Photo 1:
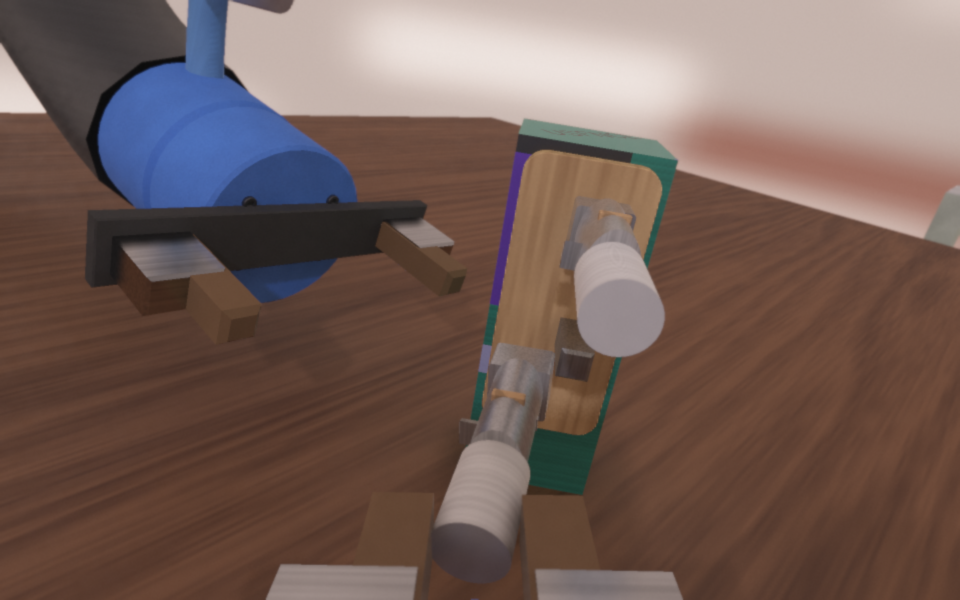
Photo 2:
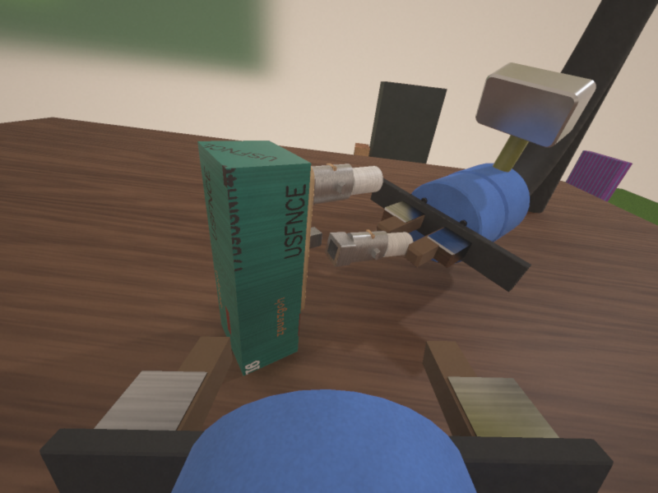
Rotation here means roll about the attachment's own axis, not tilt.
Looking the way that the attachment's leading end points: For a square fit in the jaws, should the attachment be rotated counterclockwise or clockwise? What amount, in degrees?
counterclockwise, 1°
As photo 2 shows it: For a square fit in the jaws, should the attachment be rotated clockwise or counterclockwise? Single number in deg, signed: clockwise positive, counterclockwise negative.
1
